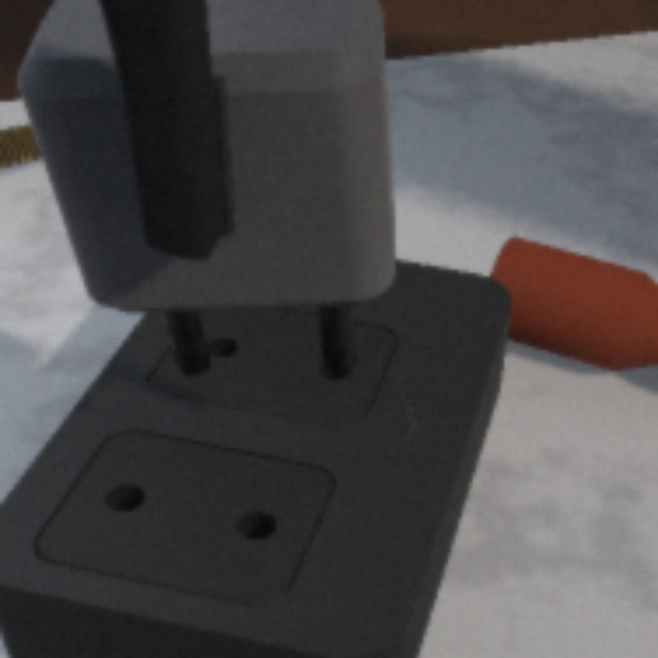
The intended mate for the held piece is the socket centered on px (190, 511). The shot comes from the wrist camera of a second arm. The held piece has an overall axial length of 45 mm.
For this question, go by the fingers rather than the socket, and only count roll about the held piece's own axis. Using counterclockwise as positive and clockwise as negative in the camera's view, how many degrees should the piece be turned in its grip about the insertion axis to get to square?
-15°

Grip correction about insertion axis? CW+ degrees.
+15°

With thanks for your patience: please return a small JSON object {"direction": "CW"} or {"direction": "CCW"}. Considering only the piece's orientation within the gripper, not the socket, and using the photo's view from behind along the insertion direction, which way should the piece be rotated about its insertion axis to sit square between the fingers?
{"direction": "CW"}

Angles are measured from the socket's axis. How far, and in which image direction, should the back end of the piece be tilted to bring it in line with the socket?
6° to the right

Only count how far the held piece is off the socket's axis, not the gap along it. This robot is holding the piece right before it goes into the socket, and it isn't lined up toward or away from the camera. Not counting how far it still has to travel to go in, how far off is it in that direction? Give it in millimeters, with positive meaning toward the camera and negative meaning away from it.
-6 mm

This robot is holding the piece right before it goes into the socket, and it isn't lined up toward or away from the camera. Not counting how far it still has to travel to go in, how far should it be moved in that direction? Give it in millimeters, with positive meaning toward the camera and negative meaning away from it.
+6 mm

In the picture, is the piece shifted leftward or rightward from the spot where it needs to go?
It's shifted rightward.

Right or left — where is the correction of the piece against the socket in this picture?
Left

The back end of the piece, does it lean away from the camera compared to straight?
No

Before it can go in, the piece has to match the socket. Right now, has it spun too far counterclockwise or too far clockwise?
counterclockwise

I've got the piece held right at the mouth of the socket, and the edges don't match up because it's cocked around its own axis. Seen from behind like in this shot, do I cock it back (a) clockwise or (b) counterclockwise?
a
